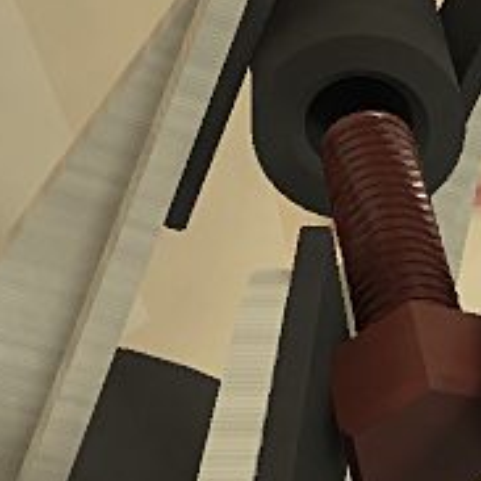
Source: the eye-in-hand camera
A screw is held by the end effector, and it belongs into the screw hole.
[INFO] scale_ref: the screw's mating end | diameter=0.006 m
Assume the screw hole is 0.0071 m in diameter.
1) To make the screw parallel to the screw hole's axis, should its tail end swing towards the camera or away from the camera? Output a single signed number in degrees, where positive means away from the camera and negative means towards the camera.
-9

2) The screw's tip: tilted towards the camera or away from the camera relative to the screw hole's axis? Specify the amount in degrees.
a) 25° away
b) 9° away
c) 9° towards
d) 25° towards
c

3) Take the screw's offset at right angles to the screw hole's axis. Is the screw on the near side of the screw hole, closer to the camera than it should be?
Yes

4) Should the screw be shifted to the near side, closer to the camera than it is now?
No

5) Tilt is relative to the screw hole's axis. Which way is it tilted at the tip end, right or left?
left

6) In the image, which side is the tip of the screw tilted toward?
Left

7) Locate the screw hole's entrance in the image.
(360,132)

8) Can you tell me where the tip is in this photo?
(367,146)

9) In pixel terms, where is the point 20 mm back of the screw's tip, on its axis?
(423,382)

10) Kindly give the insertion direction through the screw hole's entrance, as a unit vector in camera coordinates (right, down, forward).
[-0.19, -0.61, 0.77]

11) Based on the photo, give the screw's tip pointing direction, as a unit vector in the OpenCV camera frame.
[-0.25, -0.71, 0.66]

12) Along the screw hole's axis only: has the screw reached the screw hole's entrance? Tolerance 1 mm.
No

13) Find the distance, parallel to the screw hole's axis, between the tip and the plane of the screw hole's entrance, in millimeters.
4 mm

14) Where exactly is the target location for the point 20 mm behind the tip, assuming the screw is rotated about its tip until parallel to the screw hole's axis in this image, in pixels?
(395,344)

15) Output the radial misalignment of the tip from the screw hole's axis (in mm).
1 mm
